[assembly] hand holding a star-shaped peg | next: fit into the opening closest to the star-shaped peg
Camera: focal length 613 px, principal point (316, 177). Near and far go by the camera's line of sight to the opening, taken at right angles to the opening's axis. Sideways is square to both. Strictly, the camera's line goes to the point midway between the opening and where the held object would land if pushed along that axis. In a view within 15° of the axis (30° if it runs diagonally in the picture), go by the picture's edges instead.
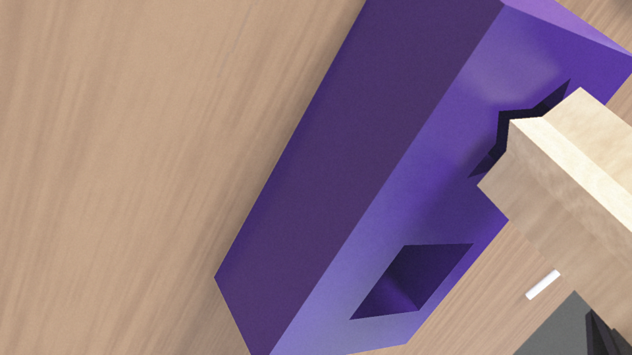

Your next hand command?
It's lined up and straight, so guide it straight in.
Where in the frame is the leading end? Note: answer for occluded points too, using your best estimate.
(534, 144)
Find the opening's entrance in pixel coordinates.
(524, 137)
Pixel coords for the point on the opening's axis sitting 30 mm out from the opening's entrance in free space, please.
(631, 235)
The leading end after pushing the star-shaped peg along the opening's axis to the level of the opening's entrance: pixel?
(525, 136)
